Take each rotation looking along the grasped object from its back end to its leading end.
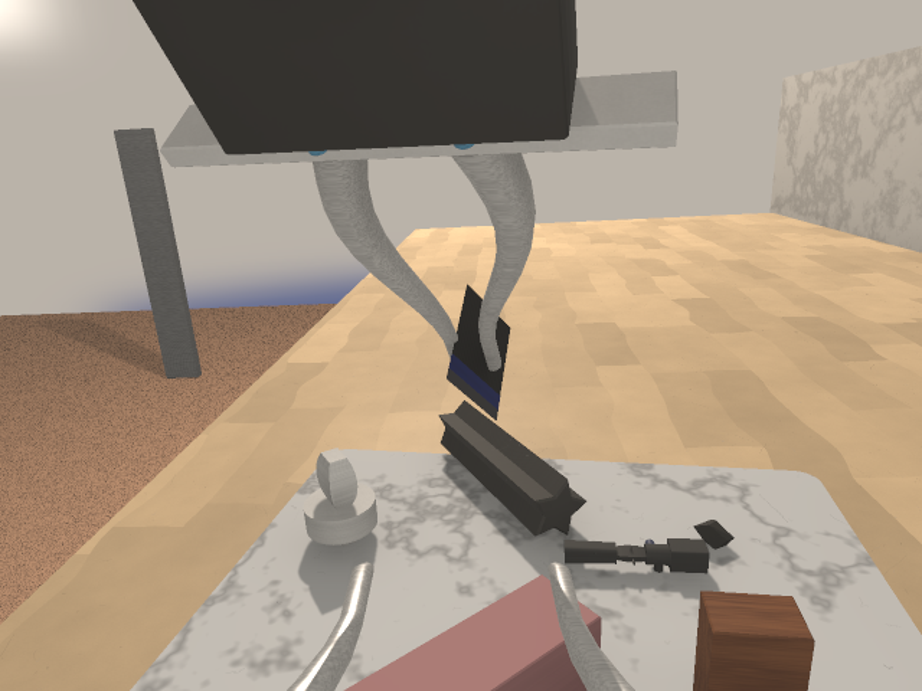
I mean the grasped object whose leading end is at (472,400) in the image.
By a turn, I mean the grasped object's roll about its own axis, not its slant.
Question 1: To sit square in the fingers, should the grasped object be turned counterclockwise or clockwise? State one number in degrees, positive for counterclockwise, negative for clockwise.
+27
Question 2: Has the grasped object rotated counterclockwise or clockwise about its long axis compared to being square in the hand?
clockwise
